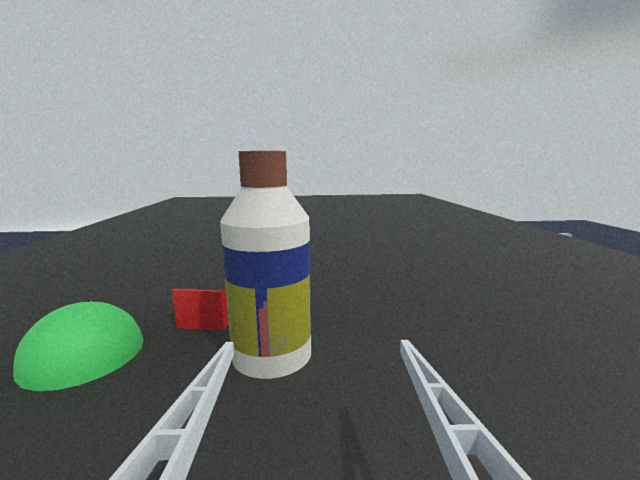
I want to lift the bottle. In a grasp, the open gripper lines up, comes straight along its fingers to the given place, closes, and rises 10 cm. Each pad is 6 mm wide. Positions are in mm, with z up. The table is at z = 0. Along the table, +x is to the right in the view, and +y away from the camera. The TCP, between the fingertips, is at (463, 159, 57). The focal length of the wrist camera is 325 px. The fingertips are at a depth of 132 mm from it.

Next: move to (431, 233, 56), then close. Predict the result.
It's held firmly, and lifts cleanly.

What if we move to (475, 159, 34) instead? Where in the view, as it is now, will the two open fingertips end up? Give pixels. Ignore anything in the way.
(266, 395) and (426, 393)

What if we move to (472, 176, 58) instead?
(261, 325) and (409, 323)

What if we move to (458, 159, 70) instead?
(217, 317) and (389, 315)

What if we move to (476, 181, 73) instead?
(271, 289) and (418, 287)
